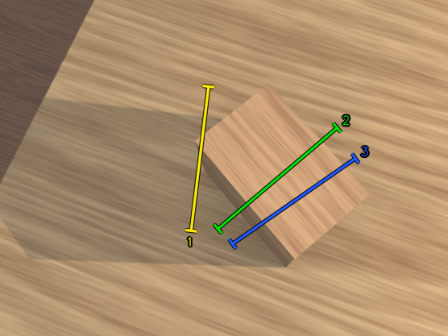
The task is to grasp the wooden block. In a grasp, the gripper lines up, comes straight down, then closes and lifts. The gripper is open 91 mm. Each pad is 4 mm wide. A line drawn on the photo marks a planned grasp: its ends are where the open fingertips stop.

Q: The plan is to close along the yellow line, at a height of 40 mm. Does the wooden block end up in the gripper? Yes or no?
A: No
